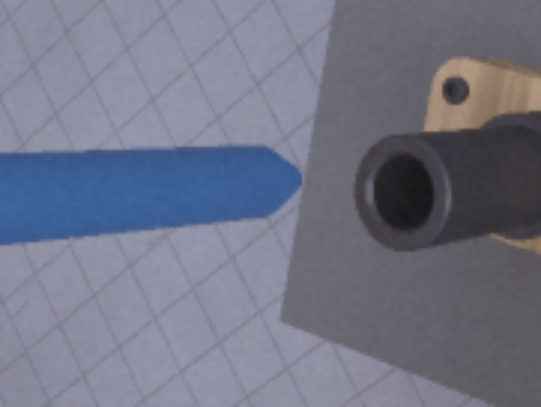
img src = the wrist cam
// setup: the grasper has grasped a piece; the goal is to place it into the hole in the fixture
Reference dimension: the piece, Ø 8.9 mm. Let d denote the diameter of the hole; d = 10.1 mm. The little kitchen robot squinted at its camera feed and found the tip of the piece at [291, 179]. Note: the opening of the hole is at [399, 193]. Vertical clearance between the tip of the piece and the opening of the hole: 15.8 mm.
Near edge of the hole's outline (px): [430, 189]
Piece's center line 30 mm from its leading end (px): [70, 194]
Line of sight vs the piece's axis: 45°
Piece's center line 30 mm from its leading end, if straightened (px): [75, 204]
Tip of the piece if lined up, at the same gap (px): [315, 205]
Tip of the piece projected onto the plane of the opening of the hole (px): [377, 169]
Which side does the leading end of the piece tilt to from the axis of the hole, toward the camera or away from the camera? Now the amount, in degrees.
Toward, 1°
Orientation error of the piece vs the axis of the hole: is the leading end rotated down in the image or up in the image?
Down
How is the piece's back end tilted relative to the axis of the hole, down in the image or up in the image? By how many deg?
Up, 2°
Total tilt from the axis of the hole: 2°
